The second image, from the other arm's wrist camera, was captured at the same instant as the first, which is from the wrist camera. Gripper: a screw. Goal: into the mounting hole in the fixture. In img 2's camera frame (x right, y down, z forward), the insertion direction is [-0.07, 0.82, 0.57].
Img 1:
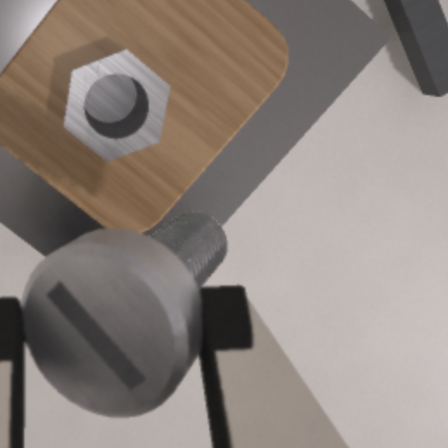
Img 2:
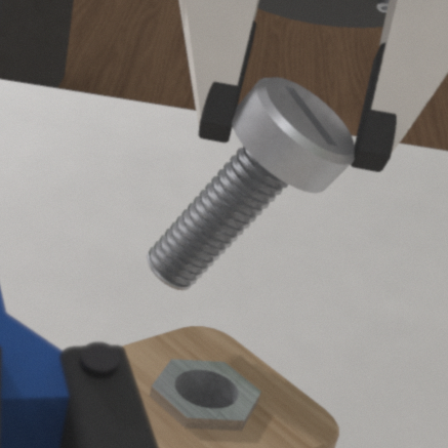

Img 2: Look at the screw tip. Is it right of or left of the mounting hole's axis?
Left
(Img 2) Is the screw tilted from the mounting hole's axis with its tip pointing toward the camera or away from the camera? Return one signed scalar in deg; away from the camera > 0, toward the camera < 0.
+3
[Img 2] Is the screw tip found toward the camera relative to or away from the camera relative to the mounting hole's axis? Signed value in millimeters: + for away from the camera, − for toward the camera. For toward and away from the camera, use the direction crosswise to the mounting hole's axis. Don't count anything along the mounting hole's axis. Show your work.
Tip at (168, 270), mounting hole at (206, 388)
Gap along the axis ≈ 13.6 mm
Pushed straight in, it lands at (160, 310)
Its miss has a component of 66.3 px away from the camera
Scale that way ≈ 2.02 px/mm
Offset = 66.3 / 2.02 = 32.8 mm
Final answer: +32.8
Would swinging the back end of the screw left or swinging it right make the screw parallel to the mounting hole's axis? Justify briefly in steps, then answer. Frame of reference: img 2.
Tip at (168, 270)
50 mm back along its center line: (287, 140)
If it were straight, that would be at (202, 101)
The difference has a component of 91.6 px right
At about 4.06 px/mm, that's 91.6 / 4.06 = 22.6 mm
Its back end leans asin(22.6 / 50) = 27° that way, so its tip points left
Final answer: Left
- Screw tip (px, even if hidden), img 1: (196, 241)
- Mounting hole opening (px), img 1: (116, 106)
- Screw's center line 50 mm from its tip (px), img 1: (115, 316)
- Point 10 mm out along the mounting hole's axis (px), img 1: (119, 111)
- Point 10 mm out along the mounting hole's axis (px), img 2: (214, 357)
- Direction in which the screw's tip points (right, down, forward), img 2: [-0.48, 0.61, 0.63]
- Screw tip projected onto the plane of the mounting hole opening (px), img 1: (186, 225)
